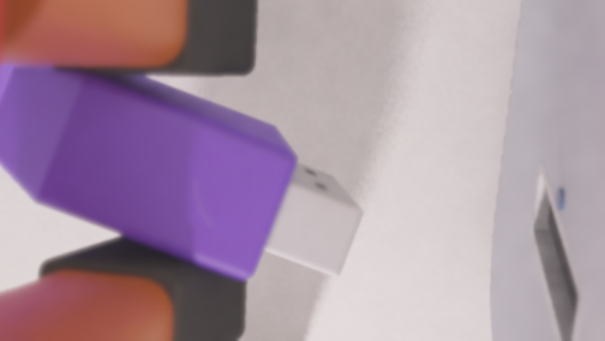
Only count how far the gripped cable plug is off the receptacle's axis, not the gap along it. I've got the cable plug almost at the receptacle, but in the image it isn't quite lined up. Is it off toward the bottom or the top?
top
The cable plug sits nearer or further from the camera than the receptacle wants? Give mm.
Nearer, 1 mm.
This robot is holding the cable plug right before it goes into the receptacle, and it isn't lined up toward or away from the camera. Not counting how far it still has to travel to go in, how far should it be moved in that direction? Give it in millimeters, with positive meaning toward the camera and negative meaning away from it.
-1 mm
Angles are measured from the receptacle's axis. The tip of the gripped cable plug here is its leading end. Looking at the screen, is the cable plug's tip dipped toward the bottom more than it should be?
Yes
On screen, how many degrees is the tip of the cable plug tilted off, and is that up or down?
15°, down
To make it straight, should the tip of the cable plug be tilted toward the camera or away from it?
The tip should be tilted 11° toward the camera.
